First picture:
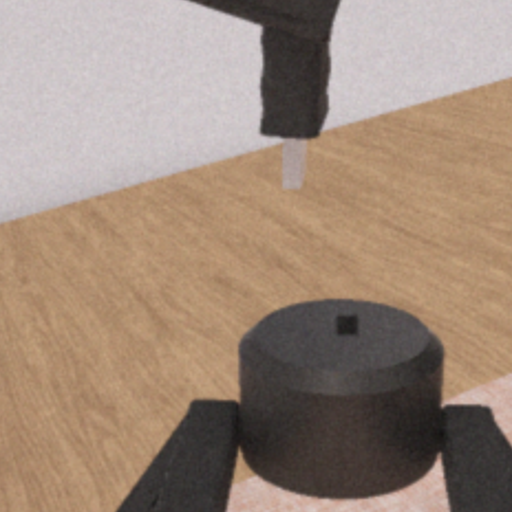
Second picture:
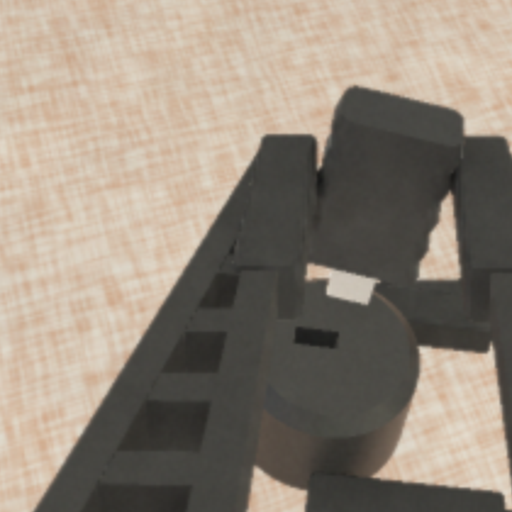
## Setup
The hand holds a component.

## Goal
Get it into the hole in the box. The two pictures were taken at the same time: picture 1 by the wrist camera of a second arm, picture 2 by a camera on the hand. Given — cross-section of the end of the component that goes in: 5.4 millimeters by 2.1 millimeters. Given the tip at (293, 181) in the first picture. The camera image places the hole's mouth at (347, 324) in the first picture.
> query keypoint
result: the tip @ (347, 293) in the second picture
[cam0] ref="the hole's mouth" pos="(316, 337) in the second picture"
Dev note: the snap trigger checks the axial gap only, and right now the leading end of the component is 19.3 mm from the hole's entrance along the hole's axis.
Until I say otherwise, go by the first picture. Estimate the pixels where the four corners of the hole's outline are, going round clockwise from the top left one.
(336, 315), (358, 315), (359, 335), (336, 334)

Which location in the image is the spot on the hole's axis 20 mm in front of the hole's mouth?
(350, 172)

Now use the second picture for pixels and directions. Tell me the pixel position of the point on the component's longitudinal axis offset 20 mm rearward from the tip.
(382, 182)

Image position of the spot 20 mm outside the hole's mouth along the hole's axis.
(335, 245)

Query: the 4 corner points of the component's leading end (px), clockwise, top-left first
(328, 281), (369, 291), (367, 304), (325, 294)

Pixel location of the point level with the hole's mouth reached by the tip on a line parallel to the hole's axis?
(327, 381)

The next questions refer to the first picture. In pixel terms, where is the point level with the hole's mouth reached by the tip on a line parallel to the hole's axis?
(293, 330)

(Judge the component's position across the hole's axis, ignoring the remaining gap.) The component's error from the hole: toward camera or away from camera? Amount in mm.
Toward camera, 1.9 mm.

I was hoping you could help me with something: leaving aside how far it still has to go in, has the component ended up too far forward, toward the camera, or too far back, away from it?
forward

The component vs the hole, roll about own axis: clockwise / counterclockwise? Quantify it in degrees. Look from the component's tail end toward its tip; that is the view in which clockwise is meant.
5 degrees clockwise

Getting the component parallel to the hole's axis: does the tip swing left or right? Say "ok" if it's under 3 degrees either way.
ok

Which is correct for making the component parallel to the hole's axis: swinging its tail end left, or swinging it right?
left

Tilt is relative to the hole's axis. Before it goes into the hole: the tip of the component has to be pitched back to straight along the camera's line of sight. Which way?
Toward the lens

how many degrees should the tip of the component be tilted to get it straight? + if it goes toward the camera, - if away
+3°

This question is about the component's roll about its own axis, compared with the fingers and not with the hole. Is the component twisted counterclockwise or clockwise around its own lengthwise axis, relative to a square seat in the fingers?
clockwise

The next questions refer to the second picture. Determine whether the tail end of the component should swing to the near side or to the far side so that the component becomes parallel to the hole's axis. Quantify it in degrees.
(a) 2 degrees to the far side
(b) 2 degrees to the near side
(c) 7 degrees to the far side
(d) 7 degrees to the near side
b
